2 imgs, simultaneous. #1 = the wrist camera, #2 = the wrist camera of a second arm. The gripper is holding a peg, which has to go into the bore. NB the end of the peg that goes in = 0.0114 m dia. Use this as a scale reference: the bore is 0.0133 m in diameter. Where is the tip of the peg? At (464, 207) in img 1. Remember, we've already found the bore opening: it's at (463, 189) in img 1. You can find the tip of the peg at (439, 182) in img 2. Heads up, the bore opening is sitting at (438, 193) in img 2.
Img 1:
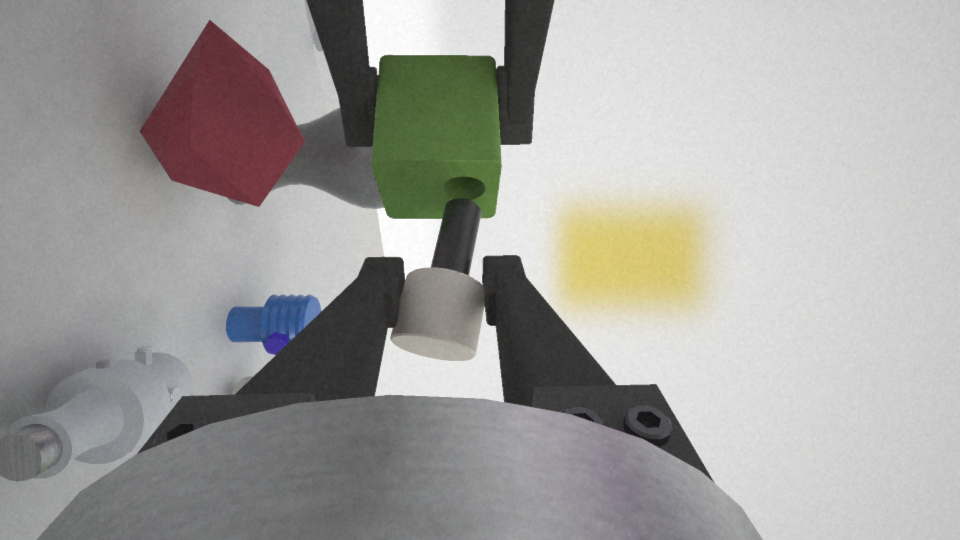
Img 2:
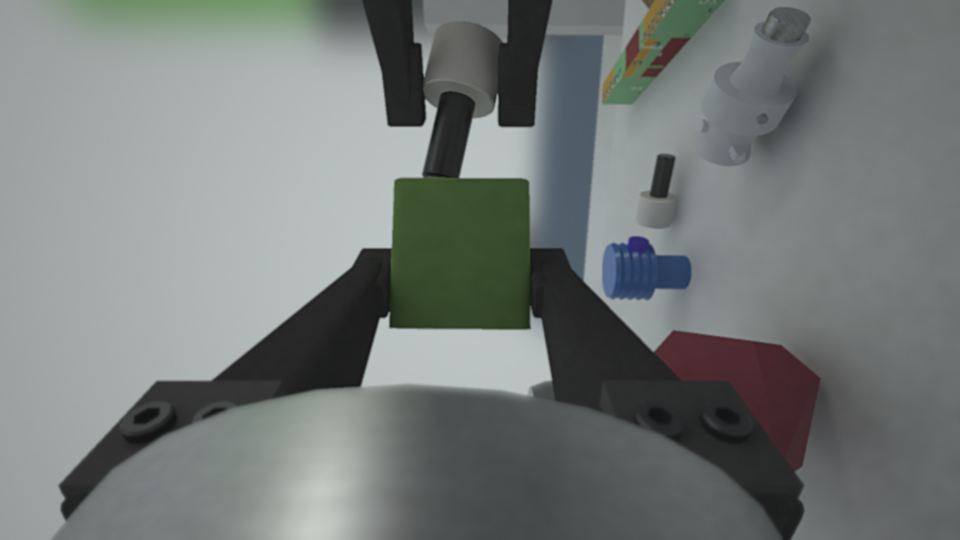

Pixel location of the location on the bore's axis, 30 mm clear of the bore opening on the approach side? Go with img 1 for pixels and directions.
(465, 280)
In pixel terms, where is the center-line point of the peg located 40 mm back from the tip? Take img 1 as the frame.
(436, 331)
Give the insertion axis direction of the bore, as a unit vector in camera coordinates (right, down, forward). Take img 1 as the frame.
[-0.03, -0.92, 0.39]
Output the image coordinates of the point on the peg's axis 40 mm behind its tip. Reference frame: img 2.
(467, 60)
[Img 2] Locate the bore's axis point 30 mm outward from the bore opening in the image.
(440, 97)
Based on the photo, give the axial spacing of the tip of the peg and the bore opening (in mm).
4.5 mm
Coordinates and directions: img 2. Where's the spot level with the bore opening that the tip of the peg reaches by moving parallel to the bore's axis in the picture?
(439, 196)
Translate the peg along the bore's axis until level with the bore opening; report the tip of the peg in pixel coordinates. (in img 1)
(463, 194)
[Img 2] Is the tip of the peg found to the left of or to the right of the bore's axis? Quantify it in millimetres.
right, 0.3 mm
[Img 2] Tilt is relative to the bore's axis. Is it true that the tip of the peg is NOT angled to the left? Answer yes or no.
no
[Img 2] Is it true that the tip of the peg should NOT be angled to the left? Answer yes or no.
yes
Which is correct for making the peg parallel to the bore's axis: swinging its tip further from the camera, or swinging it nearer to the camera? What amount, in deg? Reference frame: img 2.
nearer, 3°
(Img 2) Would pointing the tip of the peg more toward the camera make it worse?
No
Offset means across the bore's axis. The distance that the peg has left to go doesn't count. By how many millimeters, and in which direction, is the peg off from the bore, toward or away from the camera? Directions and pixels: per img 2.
3.1 mm away from the camera
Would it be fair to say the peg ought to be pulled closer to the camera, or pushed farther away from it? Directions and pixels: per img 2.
pulled
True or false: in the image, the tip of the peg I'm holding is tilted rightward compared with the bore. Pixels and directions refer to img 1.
True
